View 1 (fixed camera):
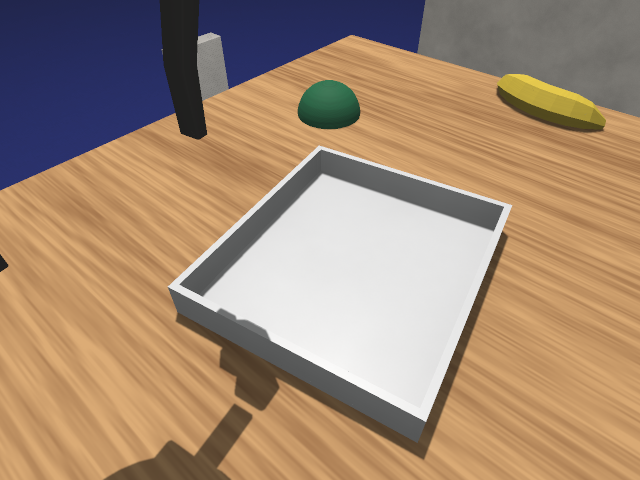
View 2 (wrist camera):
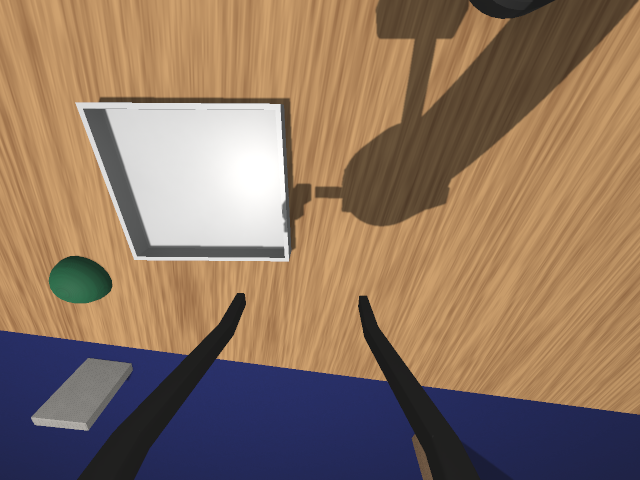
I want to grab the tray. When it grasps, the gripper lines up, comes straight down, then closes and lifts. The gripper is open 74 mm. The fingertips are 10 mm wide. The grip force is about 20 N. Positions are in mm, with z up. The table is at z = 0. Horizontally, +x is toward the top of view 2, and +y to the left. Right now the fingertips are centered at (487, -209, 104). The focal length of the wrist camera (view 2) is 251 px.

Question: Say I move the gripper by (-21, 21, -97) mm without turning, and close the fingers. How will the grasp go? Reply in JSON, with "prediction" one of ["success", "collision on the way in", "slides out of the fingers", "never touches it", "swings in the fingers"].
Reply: {"prediction": "collision on the way in"}

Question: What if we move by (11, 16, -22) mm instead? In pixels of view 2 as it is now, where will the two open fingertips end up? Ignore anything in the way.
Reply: (229, 266) and (332, 268)

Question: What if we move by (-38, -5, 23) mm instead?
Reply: (251, 368) and (367, 370)

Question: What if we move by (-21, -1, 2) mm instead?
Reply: (250, 325) and (359, 327)

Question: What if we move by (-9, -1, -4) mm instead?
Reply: (250, 305) and (358, 308)

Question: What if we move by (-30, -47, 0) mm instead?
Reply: (317, 332) and (421, 334)

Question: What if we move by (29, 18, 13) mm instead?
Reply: (199, 273) and (332, 276)

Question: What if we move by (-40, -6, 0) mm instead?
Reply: (260, 342) and (362, 344)

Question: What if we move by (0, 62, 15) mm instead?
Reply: (136, 314) and (259, 317)
